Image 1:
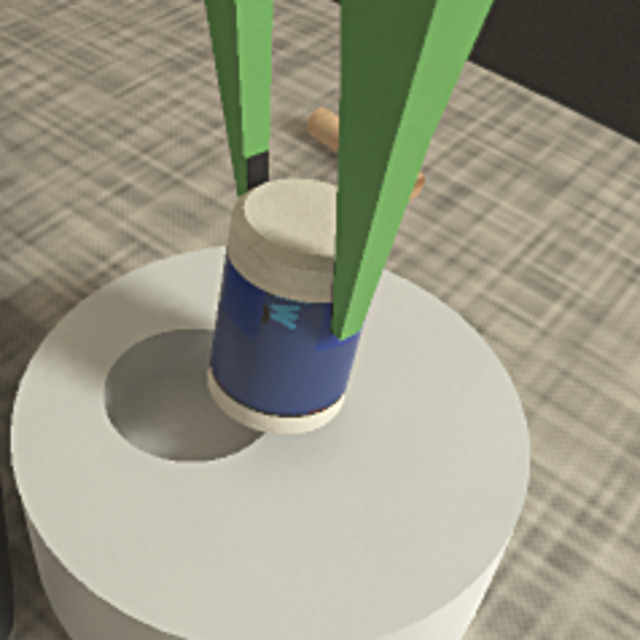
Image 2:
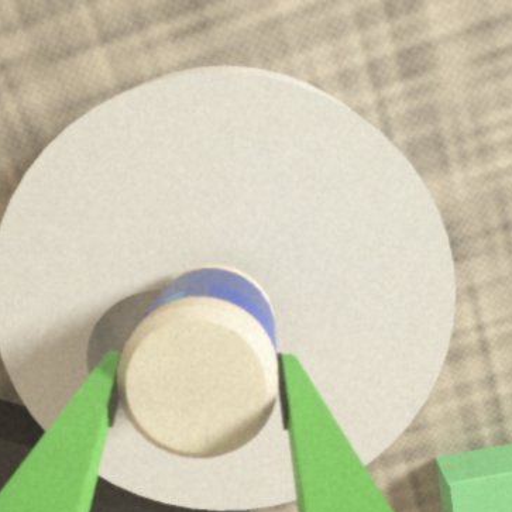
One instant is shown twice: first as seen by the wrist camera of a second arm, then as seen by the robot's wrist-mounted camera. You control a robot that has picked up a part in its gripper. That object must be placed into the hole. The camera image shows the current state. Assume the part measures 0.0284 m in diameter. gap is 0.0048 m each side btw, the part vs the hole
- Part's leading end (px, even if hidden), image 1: x=274, y=391
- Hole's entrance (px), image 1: x=191, y=391
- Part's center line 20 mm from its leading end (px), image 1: x=289, y=318
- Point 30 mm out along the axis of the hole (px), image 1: x=191, y=290
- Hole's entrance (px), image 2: x=163, y=362
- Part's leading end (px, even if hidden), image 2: x=213, y=323
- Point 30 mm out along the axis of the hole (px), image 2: x=148, y=422
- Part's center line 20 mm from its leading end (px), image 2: x=206, y=347
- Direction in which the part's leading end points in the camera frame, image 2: [0.05, -0.27, 0.96]
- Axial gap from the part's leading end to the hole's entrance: 5.8 mm
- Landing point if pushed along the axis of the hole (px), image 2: x=214, y=314
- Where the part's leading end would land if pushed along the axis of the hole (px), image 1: x=273, y=409

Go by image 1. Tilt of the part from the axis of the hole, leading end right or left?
Left

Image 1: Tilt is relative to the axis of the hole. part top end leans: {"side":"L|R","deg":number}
{"side":"R","deg":5}

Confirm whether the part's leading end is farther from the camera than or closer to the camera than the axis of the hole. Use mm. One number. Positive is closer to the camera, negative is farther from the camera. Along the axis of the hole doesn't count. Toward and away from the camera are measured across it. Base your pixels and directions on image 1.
3.9

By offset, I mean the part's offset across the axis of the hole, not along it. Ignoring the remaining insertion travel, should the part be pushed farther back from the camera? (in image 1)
Yes.

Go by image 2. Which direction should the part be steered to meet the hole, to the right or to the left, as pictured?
It should be steered to the left.

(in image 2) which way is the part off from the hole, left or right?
right

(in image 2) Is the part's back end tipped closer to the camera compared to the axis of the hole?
Yes

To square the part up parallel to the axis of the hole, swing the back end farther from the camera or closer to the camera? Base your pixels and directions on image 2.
Farther

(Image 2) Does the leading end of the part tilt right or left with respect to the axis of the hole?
Right

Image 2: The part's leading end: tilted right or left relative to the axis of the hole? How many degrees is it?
3° right
